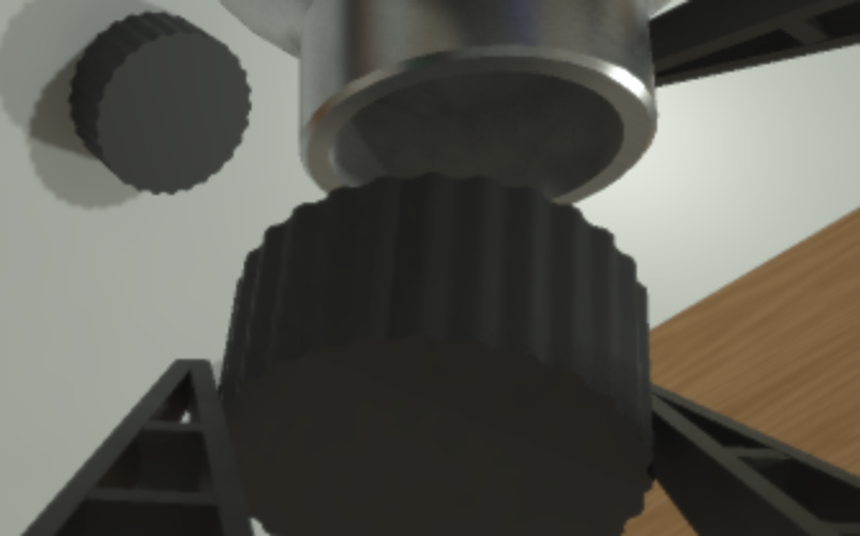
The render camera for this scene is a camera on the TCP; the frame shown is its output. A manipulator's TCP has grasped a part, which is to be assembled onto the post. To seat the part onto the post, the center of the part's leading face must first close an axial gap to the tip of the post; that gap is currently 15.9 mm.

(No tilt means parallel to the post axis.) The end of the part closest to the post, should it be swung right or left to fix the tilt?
It should be swung left.
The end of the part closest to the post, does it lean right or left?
It leans right.
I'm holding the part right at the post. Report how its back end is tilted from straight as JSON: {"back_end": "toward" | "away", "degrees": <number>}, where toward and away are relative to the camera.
{"back_end": "toward", "degrees": 17}
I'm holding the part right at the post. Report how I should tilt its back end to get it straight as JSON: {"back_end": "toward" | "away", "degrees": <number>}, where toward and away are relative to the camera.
{"back_end": "away", "degrees": 17}
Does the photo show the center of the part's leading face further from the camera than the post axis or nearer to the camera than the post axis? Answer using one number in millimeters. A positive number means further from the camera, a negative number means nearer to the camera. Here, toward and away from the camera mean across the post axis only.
8
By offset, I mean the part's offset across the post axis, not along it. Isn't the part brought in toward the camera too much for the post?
No
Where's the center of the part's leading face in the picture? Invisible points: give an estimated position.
(434, 316)
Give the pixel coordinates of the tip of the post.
(473, 150)
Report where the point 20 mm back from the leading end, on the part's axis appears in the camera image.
(423, 466)
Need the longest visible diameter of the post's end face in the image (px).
345 px
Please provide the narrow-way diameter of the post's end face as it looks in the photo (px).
168 px
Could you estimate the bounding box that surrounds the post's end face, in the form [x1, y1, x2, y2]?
[307, 56, 650, 226]
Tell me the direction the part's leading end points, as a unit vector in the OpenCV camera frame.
[0.20, -0.79, 0.58]
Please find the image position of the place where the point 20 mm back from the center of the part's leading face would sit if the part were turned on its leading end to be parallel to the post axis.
(442, 490)
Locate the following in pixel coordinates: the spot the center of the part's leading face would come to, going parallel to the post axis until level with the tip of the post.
(429, 188)
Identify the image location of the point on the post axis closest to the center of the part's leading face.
(481, 284)
